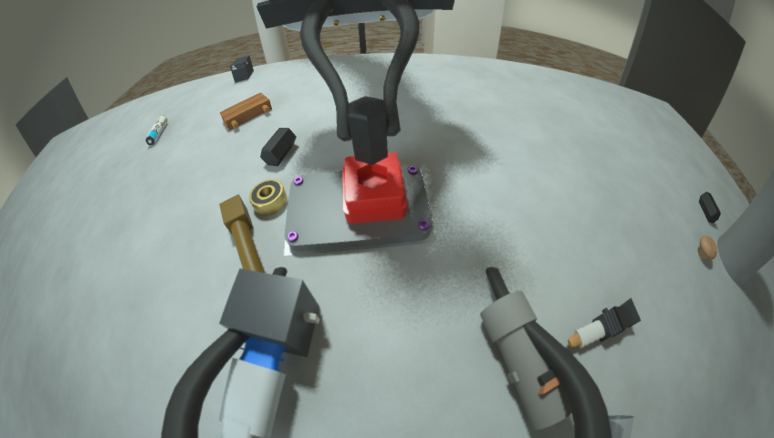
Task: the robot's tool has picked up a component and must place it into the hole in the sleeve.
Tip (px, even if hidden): (371, 153)
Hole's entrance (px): (372, 175)
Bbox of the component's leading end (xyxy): [357, 143, 385, 164]
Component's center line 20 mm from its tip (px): (367, 123)
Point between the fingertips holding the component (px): (369, 136)
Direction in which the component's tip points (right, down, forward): [0.04, 0.55, 0.83]
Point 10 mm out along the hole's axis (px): (371, 162)
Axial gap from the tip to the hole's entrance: 12.9 mm
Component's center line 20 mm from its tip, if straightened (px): (368, 123)
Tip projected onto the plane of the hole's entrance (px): (372, 170)
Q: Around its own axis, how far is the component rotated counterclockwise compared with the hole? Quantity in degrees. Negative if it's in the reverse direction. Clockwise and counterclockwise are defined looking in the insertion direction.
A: 0
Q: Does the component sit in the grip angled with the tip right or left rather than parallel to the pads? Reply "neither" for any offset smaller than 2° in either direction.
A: neither
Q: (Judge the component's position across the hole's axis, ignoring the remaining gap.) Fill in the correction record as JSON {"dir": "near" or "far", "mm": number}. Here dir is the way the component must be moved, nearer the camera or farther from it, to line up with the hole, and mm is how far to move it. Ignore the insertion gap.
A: {"dir": "near", "mm": 3.4}
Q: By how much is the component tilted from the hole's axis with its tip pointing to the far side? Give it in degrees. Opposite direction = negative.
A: 0
